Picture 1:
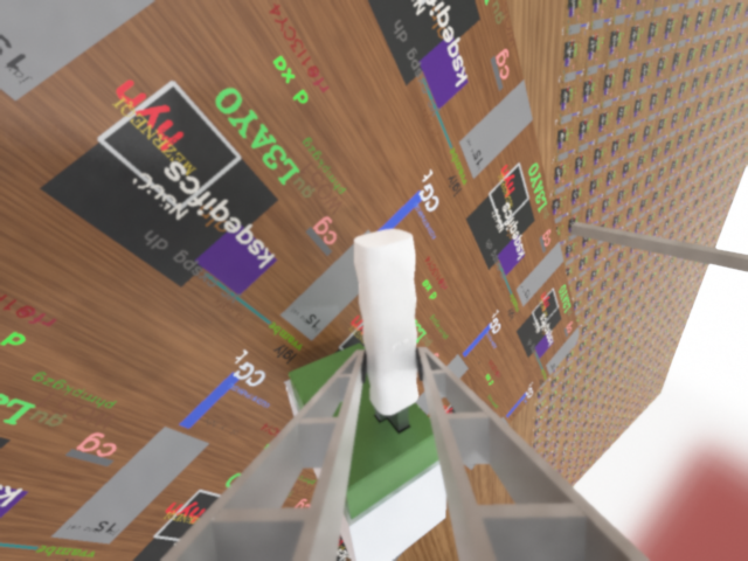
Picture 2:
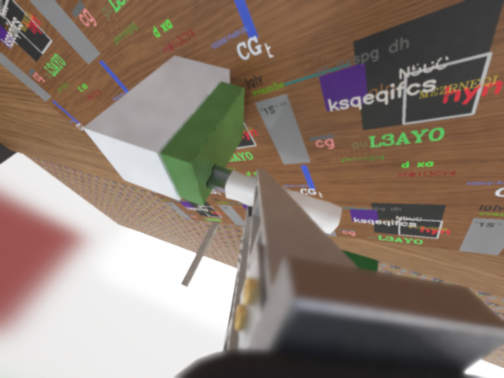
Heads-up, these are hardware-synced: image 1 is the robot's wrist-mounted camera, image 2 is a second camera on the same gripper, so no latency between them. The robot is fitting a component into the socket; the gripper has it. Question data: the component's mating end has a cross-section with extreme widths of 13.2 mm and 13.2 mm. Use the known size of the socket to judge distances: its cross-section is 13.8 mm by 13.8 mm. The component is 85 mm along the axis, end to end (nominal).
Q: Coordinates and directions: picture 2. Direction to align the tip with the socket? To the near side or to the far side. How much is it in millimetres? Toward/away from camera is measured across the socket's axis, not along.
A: far side, 0.1 mm

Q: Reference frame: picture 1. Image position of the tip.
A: (395,418)

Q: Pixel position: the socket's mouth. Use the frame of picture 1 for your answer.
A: (395,418)

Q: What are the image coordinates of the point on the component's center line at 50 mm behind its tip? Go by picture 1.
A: (389,325)

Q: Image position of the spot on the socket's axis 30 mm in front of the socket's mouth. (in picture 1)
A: (391,367)

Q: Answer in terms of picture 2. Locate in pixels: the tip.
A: (212,177)

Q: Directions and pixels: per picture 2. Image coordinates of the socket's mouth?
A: (211,177)

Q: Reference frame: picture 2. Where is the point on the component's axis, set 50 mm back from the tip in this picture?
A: (281,202)

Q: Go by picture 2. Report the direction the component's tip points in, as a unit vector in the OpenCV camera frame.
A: [-0.93, -0.32, 0.15]

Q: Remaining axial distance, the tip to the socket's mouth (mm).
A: 0.4 mm

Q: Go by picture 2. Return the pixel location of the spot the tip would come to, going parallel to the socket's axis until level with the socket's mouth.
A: (211,177)

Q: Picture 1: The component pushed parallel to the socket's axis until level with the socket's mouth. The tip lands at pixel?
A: (395,418)
